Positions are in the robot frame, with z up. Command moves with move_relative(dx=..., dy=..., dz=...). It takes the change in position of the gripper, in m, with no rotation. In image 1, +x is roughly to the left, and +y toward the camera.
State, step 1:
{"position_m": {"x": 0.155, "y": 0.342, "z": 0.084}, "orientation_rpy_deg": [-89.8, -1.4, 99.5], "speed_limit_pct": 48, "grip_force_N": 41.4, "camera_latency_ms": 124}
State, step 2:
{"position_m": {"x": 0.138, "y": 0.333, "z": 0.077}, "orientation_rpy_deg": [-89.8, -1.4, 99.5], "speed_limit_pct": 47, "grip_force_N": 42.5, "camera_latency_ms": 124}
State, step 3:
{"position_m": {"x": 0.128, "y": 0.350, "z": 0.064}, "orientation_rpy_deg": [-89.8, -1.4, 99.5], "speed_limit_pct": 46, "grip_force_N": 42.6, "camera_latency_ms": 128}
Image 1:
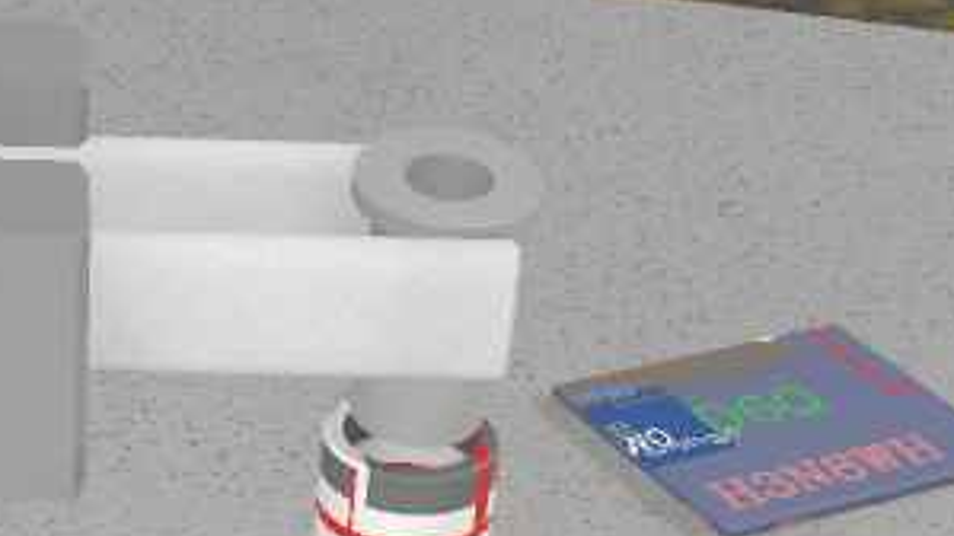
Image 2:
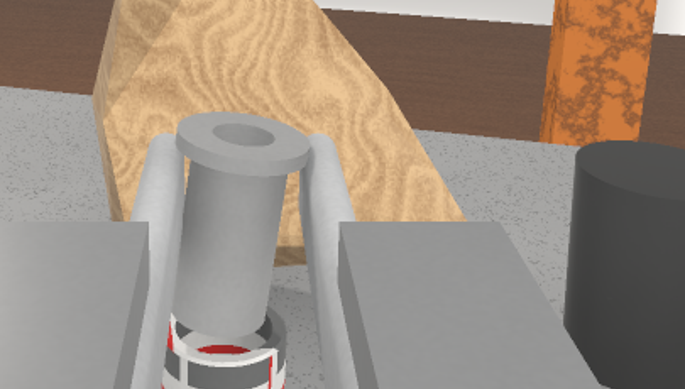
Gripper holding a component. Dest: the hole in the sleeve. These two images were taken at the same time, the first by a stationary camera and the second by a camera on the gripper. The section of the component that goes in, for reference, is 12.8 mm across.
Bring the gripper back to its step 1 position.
move_relative(dx=0.027, dy=-0.008, dz=0.020)
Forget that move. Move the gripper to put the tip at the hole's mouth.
move_relative(dx=0.000, dy=0.001, dz=-0.002)
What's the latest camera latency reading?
128 ms
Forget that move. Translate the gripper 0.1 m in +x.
move_relative(dx=0.100, dy=0.000, dz=0.000)
